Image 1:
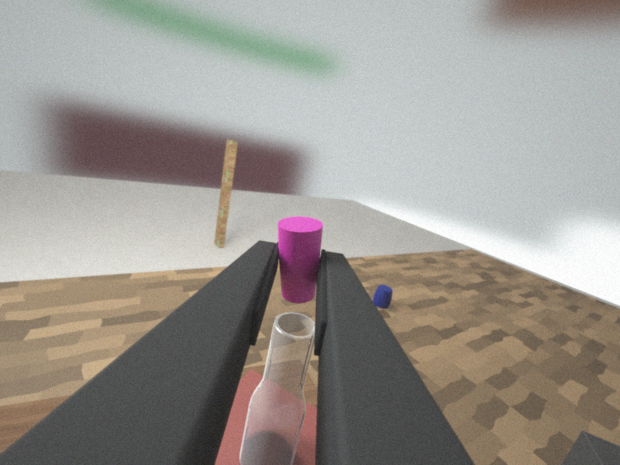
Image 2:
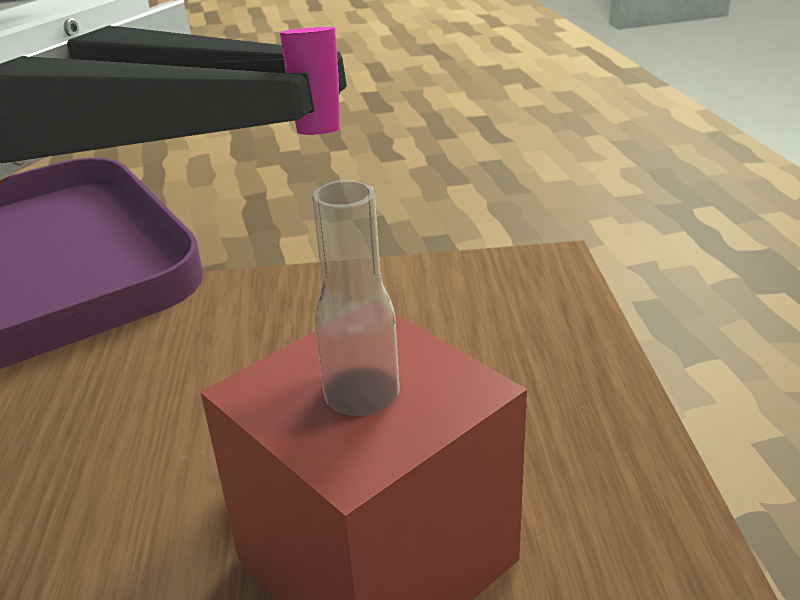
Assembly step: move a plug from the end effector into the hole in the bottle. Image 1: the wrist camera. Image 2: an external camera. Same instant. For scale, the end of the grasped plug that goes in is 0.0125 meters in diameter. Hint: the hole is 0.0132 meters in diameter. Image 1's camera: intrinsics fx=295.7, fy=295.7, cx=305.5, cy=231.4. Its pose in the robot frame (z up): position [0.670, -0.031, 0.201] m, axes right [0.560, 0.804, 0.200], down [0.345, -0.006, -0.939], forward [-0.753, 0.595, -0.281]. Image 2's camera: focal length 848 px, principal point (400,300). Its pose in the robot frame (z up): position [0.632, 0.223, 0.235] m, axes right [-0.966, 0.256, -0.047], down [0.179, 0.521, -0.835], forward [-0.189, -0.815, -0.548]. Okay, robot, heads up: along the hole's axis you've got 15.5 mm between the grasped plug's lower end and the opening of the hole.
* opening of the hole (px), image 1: (296,324)
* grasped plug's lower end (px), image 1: (298,293)
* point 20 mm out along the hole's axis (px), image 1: (307,273)
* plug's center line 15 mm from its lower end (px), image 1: (299,251)
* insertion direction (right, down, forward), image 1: [-0.20, 0.94, 0.28]
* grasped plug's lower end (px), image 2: (318,130)
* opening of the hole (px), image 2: (343,192)
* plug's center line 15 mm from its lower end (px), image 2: (311,68)
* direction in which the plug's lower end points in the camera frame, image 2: [0.07, 0.92, 0.38]
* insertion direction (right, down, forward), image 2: [0.05, 0.83, 0.55]
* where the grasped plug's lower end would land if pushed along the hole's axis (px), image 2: (324,186)
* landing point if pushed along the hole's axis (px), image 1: (289,333)
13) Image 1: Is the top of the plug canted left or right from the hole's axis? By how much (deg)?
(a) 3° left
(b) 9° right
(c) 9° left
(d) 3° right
c
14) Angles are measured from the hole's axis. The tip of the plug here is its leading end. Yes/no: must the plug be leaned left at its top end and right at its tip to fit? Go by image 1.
no
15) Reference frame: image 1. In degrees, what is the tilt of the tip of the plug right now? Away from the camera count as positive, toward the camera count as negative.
+6°
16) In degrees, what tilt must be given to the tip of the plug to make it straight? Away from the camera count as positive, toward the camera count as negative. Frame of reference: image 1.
-6°
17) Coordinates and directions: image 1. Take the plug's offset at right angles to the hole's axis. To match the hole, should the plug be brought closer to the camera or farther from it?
Farther
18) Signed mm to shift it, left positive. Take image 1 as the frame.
-2 mm
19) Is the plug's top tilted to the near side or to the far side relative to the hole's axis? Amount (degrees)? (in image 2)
11° to the far side
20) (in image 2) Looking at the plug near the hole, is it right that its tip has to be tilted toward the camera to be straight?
No
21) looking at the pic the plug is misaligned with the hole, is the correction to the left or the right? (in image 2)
to the right
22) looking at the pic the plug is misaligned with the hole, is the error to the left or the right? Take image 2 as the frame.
to the left
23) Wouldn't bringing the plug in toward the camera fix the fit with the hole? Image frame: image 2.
Yes
